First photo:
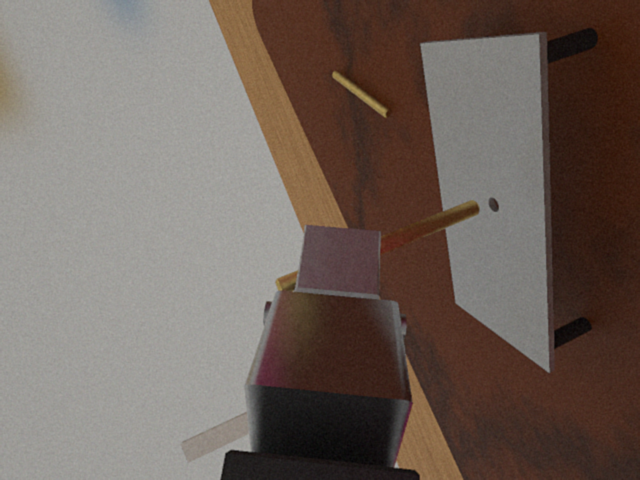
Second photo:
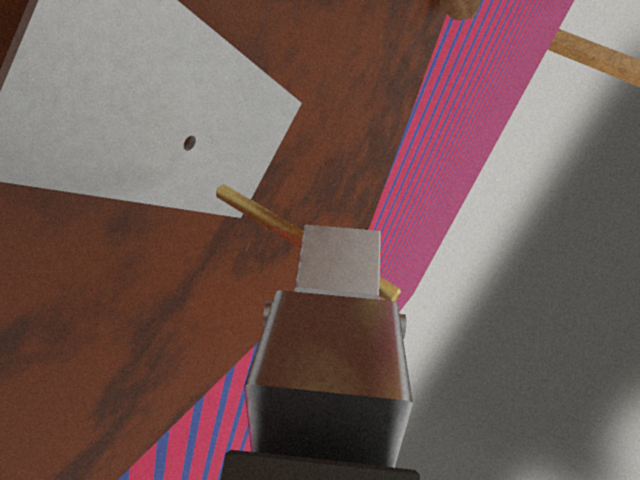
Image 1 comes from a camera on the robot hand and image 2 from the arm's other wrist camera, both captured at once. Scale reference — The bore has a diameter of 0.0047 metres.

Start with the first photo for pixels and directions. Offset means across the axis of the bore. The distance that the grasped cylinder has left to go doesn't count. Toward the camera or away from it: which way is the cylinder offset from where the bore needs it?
Toward
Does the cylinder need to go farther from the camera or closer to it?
Farther from the camera, by 9.5 mm.
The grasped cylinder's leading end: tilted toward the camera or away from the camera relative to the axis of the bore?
toward
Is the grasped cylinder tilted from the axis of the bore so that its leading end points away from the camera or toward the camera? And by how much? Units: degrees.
toward, 2°
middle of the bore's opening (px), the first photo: [493, 204]
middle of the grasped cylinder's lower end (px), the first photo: [476, 206]
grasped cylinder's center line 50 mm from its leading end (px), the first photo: [306, 276]
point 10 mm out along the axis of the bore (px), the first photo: [465, 216]
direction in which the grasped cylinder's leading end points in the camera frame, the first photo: [0.91, -0.36, 0.19]
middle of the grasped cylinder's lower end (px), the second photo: [219, 190]
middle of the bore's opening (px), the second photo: [189, 143]
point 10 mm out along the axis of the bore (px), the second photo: [216, 159]
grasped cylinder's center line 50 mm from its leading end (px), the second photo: [370, 281]
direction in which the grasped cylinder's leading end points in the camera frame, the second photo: [-0.81, -0.49, 0.32]
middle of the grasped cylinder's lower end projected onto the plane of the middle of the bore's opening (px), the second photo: [190, 171]
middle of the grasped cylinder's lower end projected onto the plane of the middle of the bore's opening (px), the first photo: [510, 192]
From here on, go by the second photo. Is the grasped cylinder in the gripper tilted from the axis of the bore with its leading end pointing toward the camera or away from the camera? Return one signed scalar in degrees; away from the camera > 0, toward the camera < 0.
1
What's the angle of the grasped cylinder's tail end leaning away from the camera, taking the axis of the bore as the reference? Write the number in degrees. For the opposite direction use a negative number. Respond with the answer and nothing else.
-1
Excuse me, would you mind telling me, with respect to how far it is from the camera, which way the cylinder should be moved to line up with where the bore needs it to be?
Nearer the camera
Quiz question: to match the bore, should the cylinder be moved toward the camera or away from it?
Toward it
